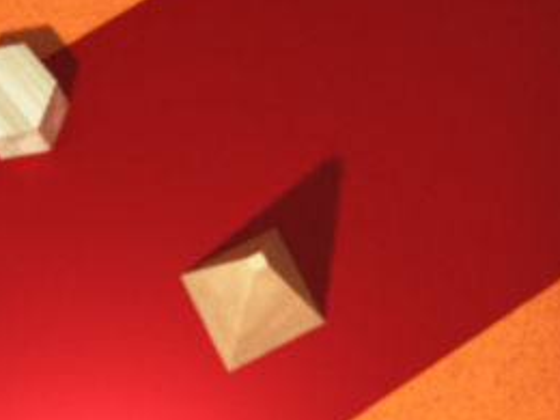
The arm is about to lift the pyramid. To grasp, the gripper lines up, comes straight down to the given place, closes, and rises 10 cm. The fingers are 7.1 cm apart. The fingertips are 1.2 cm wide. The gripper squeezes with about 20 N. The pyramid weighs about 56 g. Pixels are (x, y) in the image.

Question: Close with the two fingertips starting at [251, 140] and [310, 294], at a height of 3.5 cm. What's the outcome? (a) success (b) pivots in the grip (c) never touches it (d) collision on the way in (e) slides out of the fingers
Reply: d
